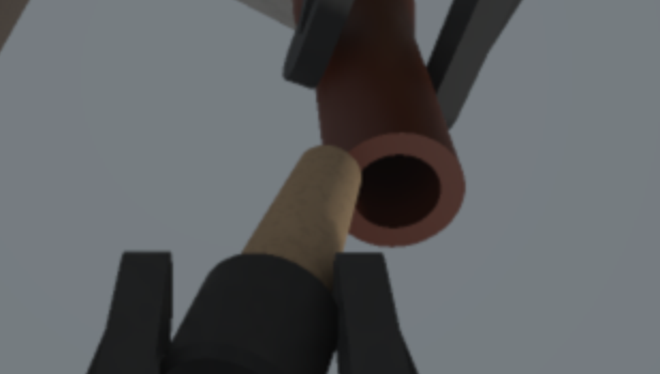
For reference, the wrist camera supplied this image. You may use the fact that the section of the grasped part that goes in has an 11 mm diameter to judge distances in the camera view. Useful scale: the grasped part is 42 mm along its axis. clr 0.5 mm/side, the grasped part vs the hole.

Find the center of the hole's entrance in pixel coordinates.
[396, 192]
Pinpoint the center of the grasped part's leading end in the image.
[328, 173]
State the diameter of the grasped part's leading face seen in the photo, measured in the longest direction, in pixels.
65
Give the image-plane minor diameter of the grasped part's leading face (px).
53
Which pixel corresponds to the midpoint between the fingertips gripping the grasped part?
[253, 269]
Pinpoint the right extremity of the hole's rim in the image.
[440, 184]
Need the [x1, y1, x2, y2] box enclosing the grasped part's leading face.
[297, 145, 361, 200]
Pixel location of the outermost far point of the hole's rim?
[402, 227]
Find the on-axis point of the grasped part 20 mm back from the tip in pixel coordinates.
[289, 266]
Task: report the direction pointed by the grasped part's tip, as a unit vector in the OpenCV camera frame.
[0.29, -0.44, 0.85]
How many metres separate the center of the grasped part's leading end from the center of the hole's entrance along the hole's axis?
0.0014 m
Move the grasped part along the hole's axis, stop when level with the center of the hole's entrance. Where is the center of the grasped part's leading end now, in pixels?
[328, 167]
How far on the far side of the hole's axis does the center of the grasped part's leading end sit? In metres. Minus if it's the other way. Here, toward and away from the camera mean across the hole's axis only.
-0.0056
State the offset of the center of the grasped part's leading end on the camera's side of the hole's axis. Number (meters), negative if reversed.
+0.0056
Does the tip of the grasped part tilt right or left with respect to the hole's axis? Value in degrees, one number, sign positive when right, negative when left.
+17
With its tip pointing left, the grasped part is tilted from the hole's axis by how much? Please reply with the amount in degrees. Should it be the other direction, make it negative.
-17
